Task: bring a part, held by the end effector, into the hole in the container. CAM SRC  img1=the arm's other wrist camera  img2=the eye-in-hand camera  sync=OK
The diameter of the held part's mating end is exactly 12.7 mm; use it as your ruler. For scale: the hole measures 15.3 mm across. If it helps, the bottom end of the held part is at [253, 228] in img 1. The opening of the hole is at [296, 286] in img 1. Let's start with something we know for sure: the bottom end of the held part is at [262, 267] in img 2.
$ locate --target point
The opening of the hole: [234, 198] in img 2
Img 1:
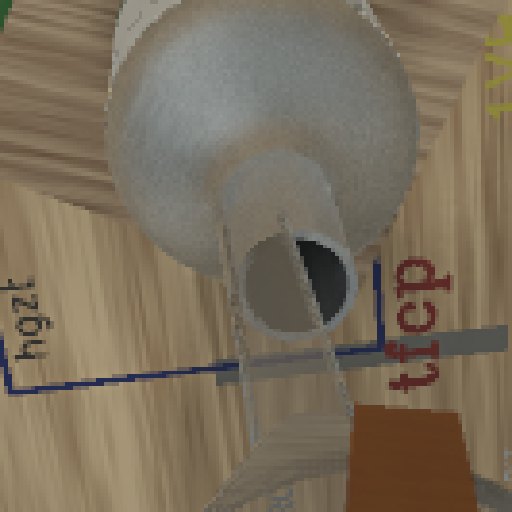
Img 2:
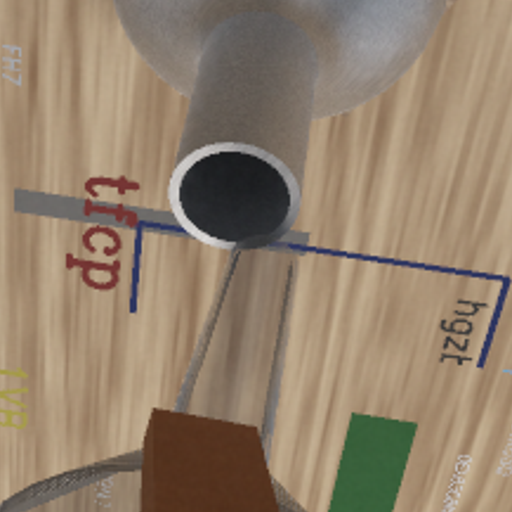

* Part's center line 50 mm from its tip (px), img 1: [311, 460]
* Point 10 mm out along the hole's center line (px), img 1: [303, 316]
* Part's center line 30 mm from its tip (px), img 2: [232, 385]
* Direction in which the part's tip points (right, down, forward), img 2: [0.20, -0.51, 0.84]
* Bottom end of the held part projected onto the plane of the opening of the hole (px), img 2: [263, 262]
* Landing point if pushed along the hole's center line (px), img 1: [253, 226]
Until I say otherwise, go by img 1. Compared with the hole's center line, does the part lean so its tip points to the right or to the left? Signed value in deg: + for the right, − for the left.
-2
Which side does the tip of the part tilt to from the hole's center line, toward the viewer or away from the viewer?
Toward
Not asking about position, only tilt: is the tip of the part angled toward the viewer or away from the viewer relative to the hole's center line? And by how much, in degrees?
Toward, 10 deg
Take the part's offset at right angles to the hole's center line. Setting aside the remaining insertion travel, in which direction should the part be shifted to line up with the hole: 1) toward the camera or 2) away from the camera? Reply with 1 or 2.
2
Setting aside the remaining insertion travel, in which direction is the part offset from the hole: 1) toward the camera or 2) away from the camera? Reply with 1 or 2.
1
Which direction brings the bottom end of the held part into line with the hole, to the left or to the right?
Right
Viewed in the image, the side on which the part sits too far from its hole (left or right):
Left
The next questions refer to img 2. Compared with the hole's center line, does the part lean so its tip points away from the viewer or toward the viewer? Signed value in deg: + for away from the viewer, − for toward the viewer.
+10
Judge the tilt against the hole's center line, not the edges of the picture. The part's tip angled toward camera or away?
away
